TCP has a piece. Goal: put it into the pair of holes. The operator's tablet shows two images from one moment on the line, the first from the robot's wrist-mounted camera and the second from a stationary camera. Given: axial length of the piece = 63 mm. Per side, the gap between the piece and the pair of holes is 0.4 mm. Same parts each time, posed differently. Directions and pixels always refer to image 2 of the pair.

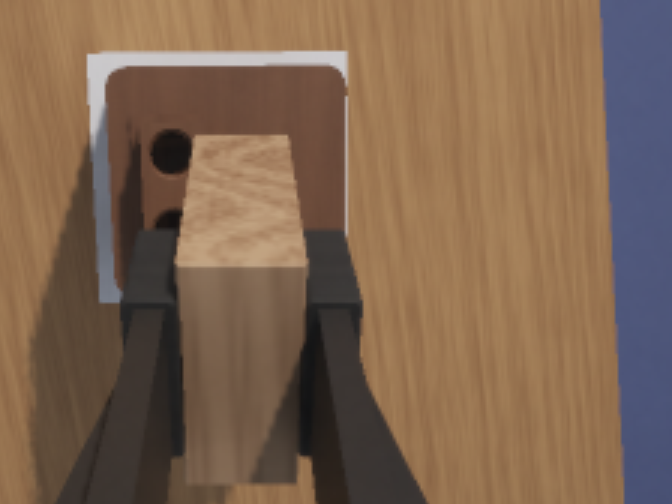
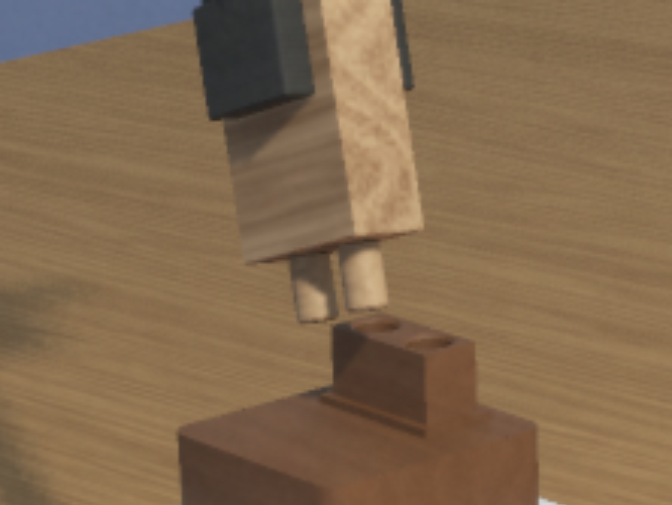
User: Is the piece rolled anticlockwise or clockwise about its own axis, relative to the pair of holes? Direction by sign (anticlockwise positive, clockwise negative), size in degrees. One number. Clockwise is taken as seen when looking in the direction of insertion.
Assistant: 0.0

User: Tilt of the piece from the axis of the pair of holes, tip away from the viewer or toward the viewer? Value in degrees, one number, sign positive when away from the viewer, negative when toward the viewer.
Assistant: -19.2

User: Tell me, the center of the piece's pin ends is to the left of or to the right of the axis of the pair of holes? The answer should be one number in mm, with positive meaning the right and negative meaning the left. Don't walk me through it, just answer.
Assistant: -11.5
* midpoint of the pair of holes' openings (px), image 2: [402, 333]

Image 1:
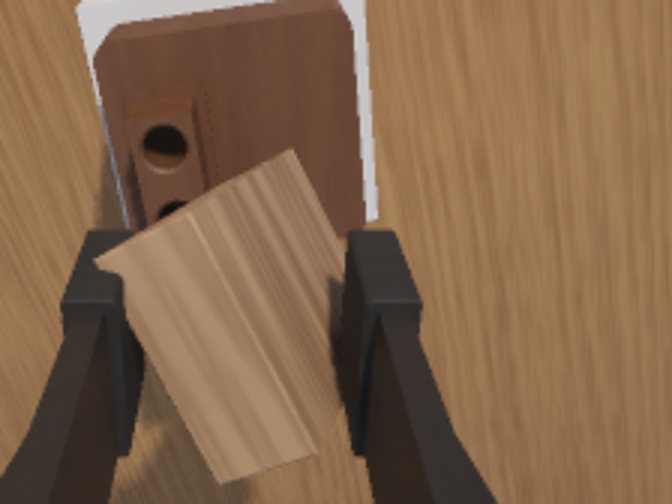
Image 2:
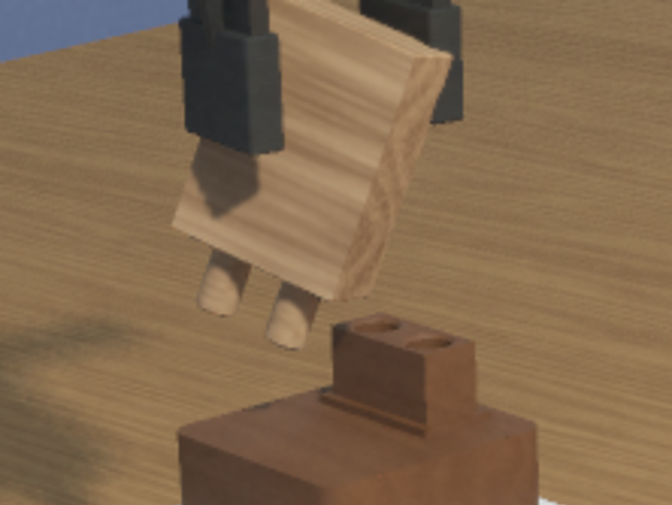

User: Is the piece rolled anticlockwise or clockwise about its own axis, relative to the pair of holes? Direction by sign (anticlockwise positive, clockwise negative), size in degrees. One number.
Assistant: +22.8

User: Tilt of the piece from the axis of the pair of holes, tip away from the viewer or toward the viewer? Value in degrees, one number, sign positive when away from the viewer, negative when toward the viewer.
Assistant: -1.5

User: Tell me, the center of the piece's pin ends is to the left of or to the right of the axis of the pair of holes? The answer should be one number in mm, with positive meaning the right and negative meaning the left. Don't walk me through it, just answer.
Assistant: -30.0
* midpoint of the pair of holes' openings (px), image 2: [402, 333]
